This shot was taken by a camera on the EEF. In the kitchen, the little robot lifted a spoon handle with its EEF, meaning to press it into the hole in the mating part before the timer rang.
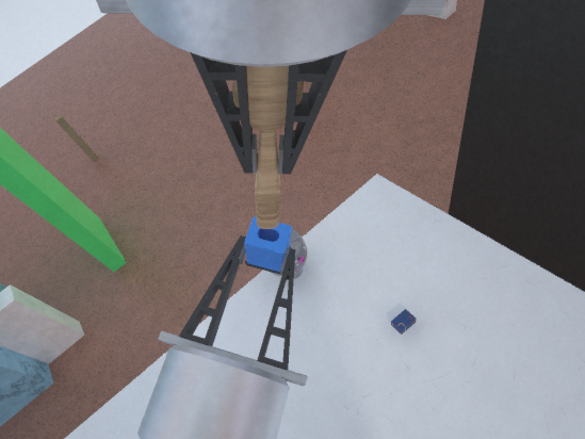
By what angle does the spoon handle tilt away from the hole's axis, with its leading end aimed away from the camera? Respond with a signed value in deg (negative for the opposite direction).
0
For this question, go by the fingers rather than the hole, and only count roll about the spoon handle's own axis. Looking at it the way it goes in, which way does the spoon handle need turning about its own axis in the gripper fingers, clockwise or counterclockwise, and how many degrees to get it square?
5° clockwise
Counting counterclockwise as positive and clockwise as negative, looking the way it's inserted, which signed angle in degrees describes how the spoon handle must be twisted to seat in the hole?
-19°
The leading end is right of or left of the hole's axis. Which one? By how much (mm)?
0.4 mm left
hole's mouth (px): (268, 234)
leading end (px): (267, 225)
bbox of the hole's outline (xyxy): [257, 227, 279, 241]
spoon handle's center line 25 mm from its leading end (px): (267, 206)
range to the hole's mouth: 26.0 cm
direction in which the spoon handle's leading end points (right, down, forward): [0.03, 0.41, 0.91]
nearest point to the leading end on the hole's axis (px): (268, 223)
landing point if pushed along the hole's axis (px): (267, 236)
